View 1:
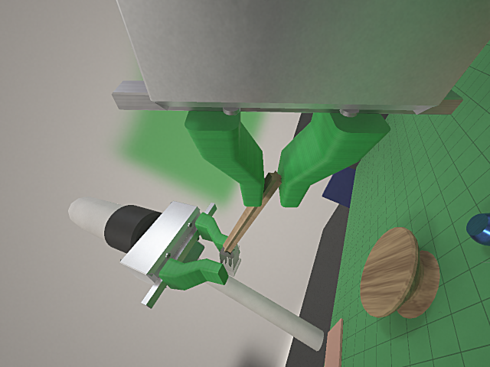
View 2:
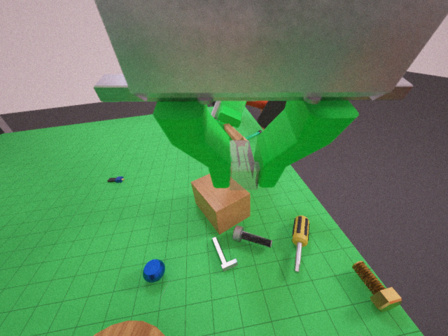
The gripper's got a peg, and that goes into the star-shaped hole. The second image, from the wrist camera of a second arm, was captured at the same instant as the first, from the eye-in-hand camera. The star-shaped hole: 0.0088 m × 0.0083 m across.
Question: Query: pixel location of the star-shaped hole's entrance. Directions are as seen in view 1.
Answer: [229, 249]
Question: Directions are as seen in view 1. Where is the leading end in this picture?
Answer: [227, 247]
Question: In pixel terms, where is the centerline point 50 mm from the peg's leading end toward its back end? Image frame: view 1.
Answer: [251, 212]
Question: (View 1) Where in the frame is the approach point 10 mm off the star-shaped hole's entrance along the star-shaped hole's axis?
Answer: [229, 243]
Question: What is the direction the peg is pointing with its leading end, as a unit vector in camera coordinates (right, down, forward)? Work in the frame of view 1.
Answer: [-0.34, 0.63, 0.70]
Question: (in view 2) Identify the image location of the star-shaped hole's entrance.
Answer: [238, 148]
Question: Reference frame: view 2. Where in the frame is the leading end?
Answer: [242, 142]
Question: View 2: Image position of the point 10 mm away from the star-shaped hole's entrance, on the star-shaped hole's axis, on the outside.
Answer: [237, 140]
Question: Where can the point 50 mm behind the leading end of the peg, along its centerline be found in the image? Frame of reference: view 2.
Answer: [230, 130]
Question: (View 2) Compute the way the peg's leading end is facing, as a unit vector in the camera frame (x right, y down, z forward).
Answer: [0.12, 0.35, -0.93]
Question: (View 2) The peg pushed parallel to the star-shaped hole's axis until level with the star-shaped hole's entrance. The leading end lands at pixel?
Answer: [243, 148]
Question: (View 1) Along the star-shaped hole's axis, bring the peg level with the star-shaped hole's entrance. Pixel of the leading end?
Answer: [227, 252]
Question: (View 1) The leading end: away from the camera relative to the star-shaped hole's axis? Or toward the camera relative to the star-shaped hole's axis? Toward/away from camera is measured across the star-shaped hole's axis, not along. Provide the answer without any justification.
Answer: Toward
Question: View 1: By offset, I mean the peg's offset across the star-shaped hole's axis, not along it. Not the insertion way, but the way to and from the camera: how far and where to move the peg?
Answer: 3 mm farther from the camera
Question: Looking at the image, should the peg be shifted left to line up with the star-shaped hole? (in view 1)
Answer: No
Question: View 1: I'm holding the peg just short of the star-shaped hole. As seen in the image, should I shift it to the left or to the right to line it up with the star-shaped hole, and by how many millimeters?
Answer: To the right, 1 mm
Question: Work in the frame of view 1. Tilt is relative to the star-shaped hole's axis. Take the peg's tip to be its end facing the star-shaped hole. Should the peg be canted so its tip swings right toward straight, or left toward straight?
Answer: Right
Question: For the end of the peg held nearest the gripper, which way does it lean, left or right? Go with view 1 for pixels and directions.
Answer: right
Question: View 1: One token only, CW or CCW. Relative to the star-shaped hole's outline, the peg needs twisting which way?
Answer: CW
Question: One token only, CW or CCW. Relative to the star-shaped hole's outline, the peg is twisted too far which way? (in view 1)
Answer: CCW
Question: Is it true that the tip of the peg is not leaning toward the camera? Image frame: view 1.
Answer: Yes
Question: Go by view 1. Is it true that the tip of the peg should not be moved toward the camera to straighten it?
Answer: No
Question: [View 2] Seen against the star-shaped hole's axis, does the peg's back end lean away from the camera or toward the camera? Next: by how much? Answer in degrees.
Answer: Away, 15°
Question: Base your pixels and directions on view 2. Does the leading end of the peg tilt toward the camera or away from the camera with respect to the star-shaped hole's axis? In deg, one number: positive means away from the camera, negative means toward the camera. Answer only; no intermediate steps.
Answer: -15
